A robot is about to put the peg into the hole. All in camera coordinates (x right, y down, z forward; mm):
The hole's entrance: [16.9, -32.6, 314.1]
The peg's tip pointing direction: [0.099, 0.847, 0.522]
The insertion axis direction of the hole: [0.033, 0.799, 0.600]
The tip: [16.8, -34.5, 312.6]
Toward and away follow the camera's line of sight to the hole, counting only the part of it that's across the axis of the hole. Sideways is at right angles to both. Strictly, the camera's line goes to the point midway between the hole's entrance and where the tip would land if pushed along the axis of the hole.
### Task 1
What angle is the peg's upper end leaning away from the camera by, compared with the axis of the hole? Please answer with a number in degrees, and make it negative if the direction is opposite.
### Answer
5
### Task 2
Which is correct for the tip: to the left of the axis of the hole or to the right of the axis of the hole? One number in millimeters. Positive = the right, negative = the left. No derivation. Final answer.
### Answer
0
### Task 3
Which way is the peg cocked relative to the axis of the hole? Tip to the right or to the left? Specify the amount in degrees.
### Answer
4° right
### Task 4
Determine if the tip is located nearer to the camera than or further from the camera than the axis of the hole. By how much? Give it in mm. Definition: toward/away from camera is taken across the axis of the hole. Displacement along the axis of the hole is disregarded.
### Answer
0 mm
